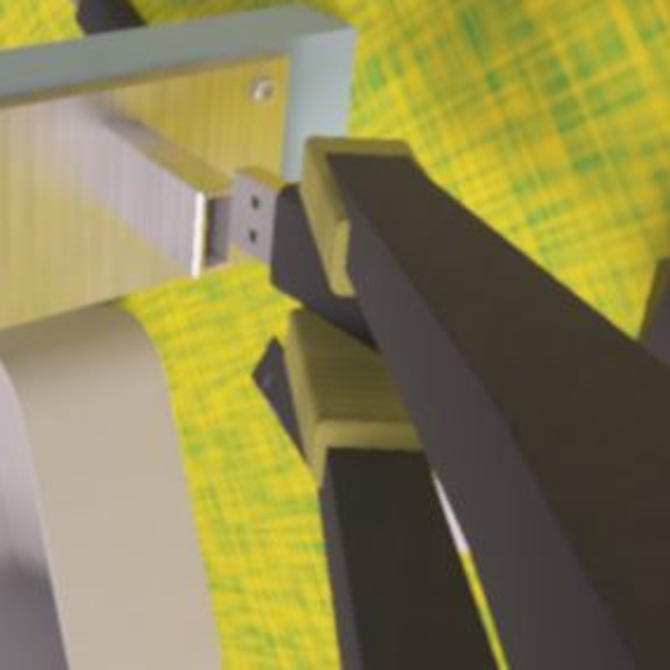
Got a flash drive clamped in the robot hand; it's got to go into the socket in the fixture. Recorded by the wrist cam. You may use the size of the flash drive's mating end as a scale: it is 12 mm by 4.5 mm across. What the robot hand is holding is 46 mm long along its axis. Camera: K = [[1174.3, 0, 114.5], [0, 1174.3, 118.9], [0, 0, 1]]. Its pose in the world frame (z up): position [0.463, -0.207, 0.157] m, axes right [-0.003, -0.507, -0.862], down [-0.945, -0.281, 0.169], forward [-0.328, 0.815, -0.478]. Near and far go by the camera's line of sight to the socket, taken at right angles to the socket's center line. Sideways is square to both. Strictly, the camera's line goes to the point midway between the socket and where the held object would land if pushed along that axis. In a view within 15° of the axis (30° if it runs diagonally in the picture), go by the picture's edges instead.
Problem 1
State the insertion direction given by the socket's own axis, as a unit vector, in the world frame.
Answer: [0.06, 1.00, 0.00]
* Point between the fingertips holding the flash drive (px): x=344, y=254
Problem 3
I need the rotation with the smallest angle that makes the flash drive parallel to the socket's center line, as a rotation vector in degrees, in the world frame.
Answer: [-1, 0, -3]
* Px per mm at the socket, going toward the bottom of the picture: 6.4
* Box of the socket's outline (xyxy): [202, 192, 232, 270]
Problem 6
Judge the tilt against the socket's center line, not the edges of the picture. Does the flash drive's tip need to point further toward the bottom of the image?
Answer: No
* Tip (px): x=242, y=203
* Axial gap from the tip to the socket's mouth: 0.0053 m
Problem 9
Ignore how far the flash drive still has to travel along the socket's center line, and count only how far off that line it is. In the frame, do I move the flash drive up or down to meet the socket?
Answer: down
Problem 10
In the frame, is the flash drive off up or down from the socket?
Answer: up
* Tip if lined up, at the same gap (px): x=237, y=245
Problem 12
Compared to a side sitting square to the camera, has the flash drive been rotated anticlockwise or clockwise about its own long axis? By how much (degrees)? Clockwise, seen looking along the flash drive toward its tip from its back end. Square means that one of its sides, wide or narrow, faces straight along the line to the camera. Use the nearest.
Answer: Anticlockwise, 32°
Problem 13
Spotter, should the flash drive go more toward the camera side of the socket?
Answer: No
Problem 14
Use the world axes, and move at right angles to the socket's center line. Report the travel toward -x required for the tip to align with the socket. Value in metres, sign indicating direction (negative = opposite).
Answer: 0.0071
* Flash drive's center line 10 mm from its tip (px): x=285, y=227
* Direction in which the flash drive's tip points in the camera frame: [-0.53, -0.28, 0.80]
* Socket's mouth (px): x=217, y=231
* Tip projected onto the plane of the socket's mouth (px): x=222, y=190
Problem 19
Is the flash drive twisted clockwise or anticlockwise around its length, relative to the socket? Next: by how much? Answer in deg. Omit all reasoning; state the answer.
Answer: Clockwise, 3°
